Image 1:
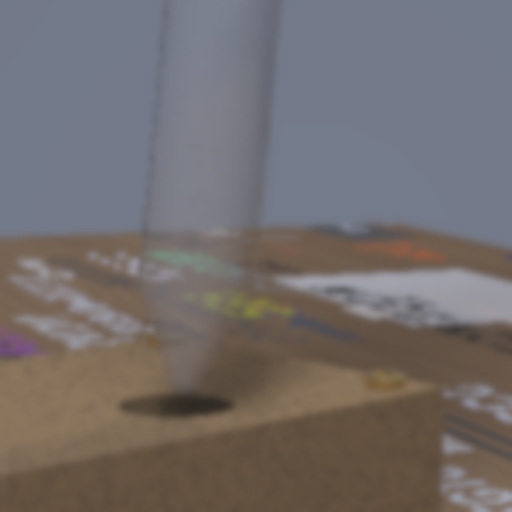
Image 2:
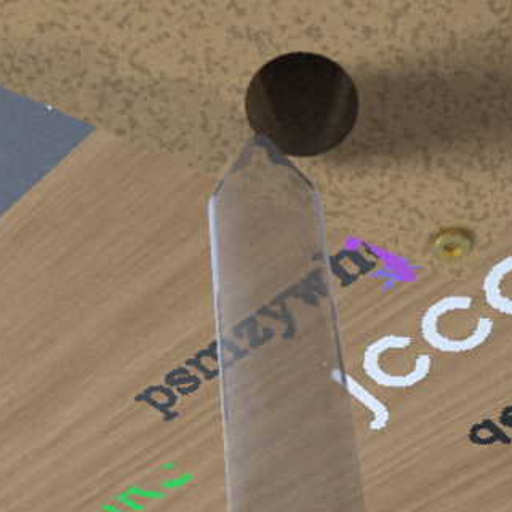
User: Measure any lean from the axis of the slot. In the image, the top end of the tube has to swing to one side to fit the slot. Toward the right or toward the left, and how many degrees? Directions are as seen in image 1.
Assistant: Toward the left, 5°
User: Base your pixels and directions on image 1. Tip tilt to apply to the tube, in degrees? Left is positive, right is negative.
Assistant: -5°
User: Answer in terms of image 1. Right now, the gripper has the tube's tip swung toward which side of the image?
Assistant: Left
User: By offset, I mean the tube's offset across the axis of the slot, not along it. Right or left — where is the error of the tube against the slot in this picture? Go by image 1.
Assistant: Right
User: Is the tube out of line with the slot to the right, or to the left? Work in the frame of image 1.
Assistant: right
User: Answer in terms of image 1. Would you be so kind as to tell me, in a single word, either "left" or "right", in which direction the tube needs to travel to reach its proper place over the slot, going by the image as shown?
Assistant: left
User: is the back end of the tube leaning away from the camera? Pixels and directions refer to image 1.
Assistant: yes
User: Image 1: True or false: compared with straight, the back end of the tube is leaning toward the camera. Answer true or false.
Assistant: false
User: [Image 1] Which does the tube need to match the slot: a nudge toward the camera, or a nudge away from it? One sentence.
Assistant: It needs a nudge away from the camera.
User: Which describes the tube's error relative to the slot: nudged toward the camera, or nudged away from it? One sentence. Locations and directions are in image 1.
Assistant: It's nudged toward the camera.
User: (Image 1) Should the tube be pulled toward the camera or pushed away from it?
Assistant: pushed
